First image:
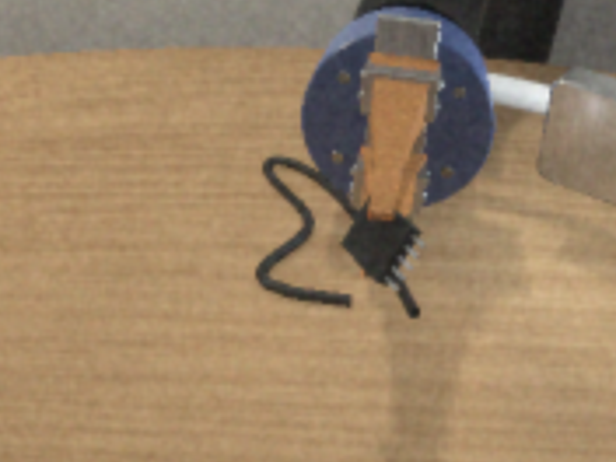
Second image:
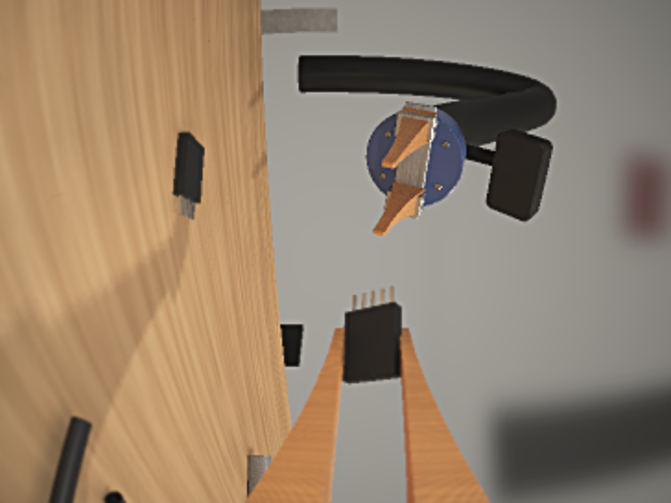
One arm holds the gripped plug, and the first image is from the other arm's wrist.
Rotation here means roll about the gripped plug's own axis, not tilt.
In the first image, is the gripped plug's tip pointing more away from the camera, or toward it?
toward
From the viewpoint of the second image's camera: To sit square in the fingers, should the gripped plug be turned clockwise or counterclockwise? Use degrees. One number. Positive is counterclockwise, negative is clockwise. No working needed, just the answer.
-29.7
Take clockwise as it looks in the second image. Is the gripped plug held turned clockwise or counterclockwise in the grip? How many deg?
29.7 degrees counterclockwise
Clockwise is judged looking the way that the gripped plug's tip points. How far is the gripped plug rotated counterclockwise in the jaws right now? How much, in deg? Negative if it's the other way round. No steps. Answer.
29.7
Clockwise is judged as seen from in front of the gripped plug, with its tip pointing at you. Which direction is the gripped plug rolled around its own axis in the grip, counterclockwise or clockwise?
clockwise
